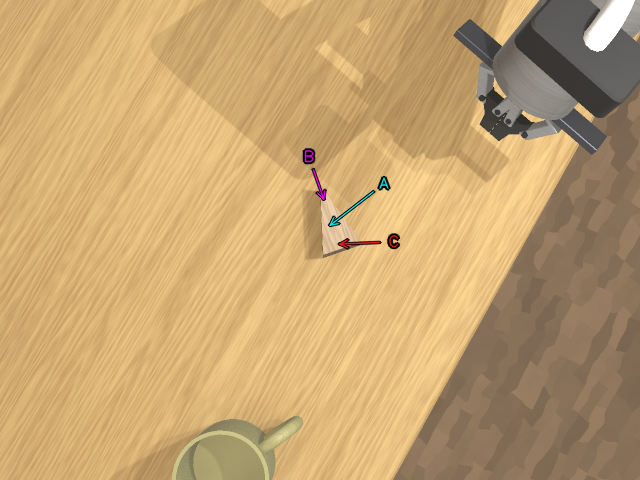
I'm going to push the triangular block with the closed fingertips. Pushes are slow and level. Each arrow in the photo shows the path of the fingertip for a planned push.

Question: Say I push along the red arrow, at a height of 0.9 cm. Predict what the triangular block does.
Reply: It slides, and turns clockwise by about 20° (seen from above).
